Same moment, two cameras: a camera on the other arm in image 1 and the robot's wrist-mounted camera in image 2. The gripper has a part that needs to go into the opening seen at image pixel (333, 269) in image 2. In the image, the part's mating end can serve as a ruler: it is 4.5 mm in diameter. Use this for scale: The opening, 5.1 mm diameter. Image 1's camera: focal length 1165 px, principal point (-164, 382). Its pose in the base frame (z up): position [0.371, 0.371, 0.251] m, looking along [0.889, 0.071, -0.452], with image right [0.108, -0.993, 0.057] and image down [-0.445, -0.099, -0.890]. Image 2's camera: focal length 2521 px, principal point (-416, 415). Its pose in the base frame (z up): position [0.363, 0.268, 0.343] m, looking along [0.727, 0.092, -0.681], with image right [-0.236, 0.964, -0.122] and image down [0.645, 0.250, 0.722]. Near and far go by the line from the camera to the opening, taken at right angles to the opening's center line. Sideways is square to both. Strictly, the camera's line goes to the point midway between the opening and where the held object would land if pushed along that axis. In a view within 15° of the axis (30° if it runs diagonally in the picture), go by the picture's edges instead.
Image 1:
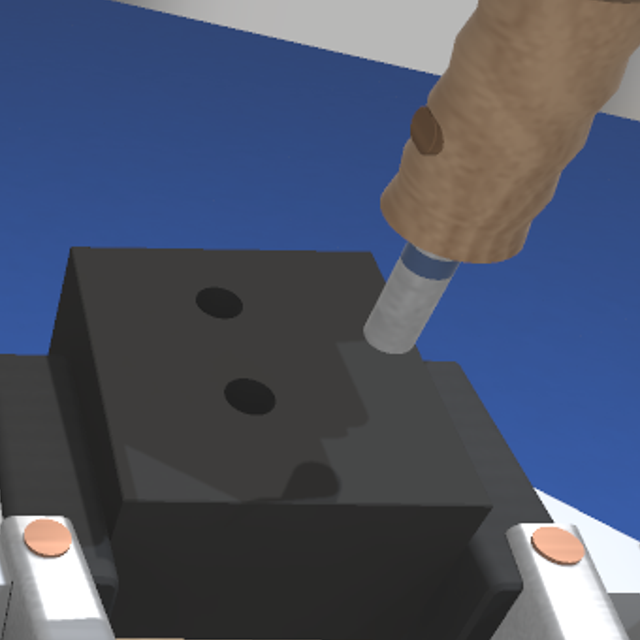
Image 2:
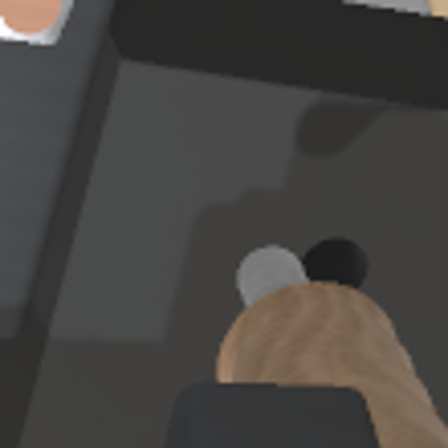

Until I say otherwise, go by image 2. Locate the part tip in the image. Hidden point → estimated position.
(269, 274)

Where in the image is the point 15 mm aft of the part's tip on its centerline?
(310, 369)

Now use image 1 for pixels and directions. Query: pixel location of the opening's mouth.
(249, 396)

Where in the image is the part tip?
(387, 337)

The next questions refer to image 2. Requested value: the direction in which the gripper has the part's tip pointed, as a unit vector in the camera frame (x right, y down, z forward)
[0.06, -0.46, 0.89]

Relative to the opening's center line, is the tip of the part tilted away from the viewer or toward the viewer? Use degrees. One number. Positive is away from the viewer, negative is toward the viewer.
1

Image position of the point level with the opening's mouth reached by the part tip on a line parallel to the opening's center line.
(235, 207)

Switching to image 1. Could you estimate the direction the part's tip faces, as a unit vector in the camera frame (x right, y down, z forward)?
[-0.04, 0.69, 0.72]

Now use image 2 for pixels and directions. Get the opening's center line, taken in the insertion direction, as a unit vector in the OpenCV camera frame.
[0.04, -0.46, 0.89]

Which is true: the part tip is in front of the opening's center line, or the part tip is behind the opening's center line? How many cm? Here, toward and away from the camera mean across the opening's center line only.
in front, 0.83 cm

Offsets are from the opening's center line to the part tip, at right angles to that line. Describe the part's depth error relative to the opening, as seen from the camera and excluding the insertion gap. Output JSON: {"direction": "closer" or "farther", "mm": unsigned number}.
{"direction": "closer", "mm": 8.3}

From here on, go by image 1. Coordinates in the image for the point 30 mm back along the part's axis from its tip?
(543, 46)

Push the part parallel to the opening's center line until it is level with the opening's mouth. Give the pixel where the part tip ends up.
(344, 424)

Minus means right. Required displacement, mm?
9.2 mm
